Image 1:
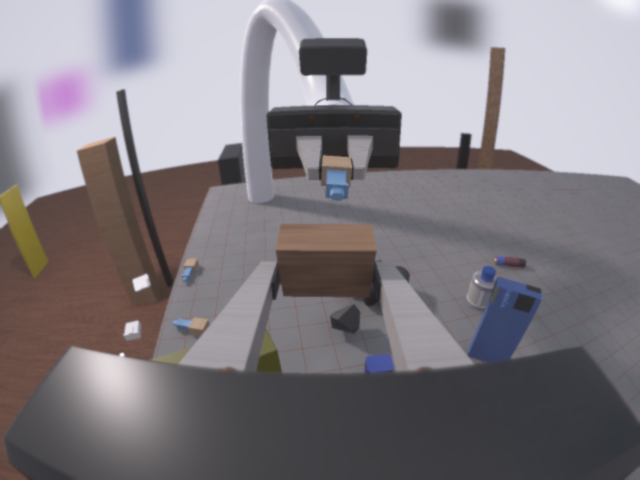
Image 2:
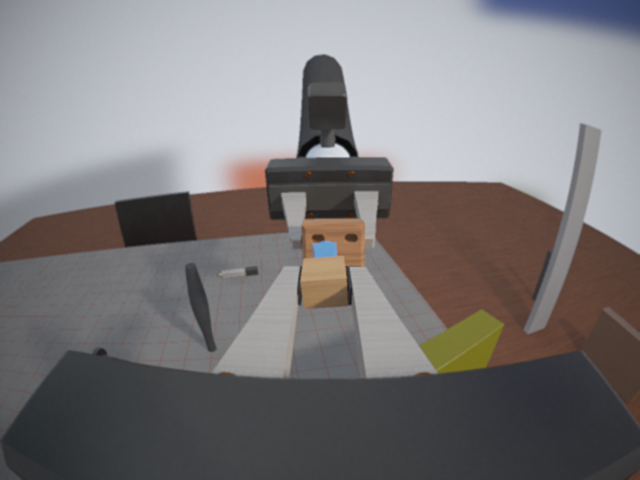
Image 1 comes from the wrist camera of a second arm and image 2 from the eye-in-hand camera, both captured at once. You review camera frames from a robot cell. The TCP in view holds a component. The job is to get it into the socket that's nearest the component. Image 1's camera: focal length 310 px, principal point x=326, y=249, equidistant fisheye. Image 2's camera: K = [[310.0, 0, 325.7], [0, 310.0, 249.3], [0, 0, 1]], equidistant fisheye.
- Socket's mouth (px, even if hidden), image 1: x=348, y=235
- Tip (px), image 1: x=337, y=197
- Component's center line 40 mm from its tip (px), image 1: x=335, y=168
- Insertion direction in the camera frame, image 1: [-0.01, 0.69, -0.73]
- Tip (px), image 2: x=324, y=245
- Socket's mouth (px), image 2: x=317, y=238
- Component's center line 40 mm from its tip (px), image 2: x=324, y=288
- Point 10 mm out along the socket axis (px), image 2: x=317, y=243
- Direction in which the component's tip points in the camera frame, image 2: [0.00, -0.41, 0.91]
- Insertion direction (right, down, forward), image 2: [0.00, -0.28, 0.96]
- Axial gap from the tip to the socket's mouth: 24.4 mm
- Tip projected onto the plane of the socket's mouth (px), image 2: x=325, y=233
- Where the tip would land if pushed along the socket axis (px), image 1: x=338, y=230

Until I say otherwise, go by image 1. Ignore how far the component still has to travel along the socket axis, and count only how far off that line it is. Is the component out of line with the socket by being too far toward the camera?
Yes

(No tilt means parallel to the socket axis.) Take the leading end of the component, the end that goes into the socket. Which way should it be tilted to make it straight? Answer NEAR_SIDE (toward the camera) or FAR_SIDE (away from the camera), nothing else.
FAR_SIDE

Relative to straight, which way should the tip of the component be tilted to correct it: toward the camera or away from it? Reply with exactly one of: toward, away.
away

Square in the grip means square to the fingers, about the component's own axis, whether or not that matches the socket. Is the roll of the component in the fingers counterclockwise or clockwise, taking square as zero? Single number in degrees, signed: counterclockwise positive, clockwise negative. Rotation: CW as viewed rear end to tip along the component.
5

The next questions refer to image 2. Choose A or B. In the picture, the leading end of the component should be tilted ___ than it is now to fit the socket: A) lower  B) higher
A
